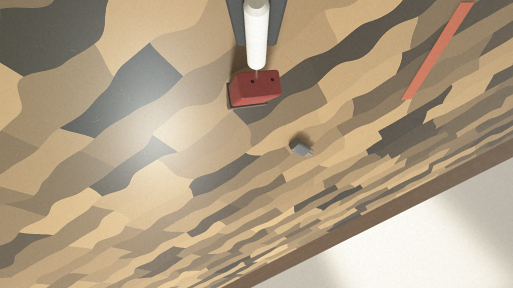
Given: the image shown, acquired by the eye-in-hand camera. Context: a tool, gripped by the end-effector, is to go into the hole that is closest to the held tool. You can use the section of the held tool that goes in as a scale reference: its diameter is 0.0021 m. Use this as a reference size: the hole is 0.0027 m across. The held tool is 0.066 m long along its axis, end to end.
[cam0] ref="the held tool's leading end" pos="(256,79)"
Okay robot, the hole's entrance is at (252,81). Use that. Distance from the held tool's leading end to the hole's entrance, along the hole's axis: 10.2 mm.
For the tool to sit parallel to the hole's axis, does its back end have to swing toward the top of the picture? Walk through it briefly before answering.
Tip at (256,79)
50 mm back along its center line: (256,28)
If it were straight, that would be at (284,56)
The difference has a component of 27.1 px toward the top of the picture
At about 2.1 px/mm, that's 27.1 / 2.1 = 12.9 mm
Its back end leans asin(12.9 / 50) = 15° that way, so its tip points toward the bottom of the picture
Final answer: no
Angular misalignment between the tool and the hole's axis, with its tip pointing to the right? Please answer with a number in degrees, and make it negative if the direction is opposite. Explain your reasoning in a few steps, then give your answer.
Tip at (256,79)
50 mm back along its center line: (256,28)
If it were straight, that would be at (284,56)
The difference has a component of 25.6 px to the left
At about 1.96 px/mm, that's 25.6 / 1.96 = 13.1 mm
Its back end leans asin(13.1 / 50) = 15° that way, so its tip points to the right
Final answer: 15
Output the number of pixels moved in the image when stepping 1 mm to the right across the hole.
1.3
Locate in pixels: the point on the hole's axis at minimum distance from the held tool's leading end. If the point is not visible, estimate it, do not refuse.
(256,78)
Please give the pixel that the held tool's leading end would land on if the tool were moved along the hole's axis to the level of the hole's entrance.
(252,82)
